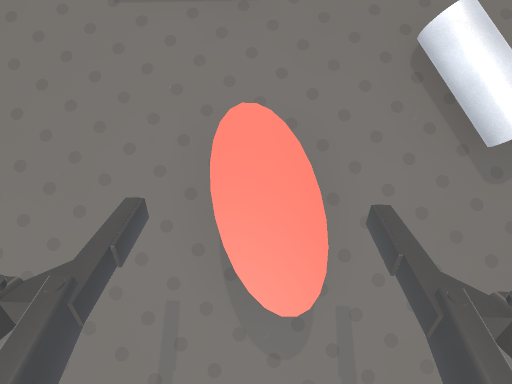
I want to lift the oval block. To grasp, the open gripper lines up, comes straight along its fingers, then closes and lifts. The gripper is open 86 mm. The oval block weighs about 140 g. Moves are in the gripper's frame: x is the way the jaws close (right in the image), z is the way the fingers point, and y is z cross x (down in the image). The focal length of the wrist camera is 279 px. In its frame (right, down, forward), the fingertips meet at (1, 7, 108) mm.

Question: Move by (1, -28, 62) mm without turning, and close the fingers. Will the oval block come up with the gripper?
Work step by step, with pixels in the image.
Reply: Open fingertips: (179, 94) and (344, 98)
Their height above the table: 30 mm
Way in: clear.
The fingers overlap it by 18 mm from their tips.
They meet a corner or a slope.
That's too steep for friction to hold.
Answer: No.

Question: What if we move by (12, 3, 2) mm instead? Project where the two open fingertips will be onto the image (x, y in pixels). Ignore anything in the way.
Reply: (180, 211) and (393, 218)

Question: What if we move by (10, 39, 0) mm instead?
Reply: (185, 276) and (370, 282)

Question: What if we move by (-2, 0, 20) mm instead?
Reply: (159, 180) and (349, 186)

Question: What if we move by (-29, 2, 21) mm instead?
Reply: (101, 182) and (288, 188)

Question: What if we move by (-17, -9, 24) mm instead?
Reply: (124, 157) and (317, 163)

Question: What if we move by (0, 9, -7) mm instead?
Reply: (145, 236) and (367, 242)

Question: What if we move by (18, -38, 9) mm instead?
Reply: (186, 104) and (438, 111)
